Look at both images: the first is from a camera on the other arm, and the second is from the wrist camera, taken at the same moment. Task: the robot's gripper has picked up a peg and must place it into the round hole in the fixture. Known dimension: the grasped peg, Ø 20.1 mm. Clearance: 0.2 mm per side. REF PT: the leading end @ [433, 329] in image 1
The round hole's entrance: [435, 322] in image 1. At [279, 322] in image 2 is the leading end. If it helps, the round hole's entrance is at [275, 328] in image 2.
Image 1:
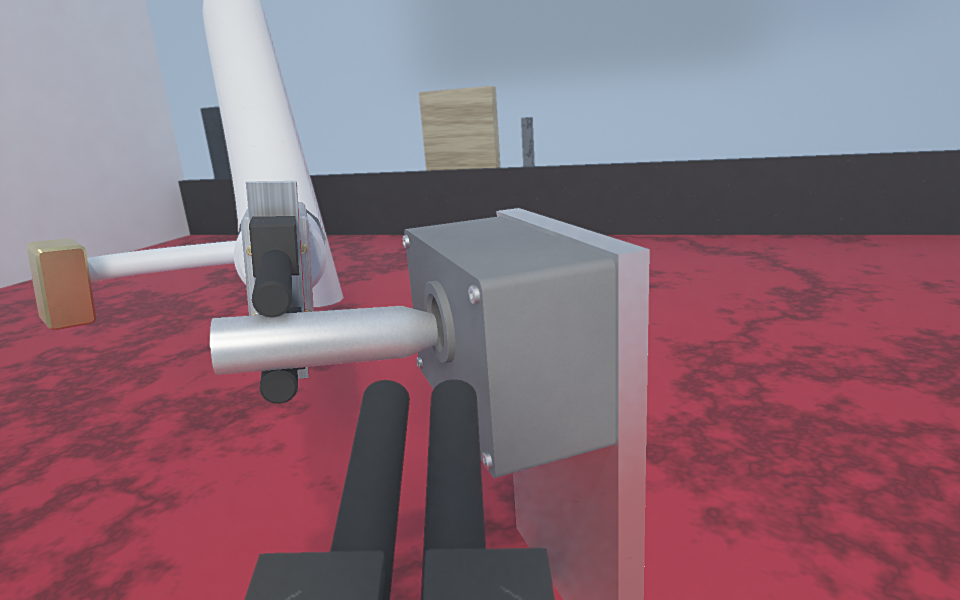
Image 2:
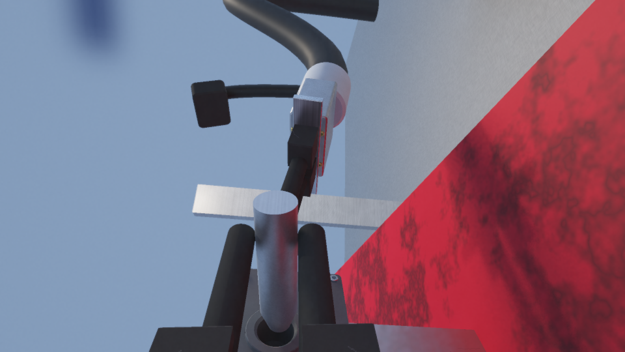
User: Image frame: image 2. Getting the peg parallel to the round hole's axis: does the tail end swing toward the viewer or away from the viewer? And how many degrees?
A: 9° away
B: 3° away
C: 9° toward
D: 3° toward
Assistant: B
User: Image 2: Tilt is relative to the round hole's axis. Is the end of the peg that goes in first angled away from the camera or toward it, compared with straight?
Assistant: away
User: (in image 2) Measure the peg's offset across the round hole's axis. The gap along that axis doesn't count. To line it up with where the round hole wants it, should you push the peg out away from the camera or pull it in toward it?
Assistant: Pull in
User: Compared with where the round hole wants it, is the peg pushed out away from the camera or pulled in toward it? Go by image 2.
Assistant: Pushed out
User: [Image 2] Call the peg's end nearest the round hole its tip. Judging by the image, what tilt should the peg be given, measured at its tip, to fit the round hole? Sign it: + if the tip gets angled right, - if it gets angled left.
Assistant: -5°
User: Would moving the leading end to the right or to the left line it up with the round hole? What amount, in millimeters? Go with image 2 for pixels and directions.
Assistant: Left, 1.5 mm
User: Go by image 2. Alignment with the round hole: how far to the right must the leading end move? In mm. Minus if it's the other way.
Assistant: -1.5
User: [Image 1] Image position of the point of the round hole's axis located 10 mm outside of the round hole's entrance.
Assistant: [410, 327]
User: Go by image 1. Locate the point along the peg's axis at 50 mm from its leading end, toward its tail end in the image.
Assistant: [300, 339]
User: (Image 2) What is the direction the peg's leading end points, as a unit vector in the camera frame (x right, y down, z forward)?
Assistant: [-0.02, 0.88, 0.47]
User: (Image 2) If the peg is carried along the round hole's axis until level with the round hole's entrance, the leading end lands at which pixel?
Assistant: [279, 324]
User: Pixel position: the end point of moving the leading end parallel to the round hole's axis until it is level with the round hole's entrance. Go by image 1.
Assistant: [437, 328]
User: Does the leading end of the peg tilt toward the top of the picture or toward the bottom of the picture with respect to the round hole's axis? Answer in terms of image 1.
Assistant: Down
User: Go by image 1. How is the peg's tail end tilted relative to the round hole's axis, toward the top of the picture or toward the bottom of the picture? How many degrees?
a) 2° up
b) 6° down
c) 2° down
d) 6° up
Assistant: d
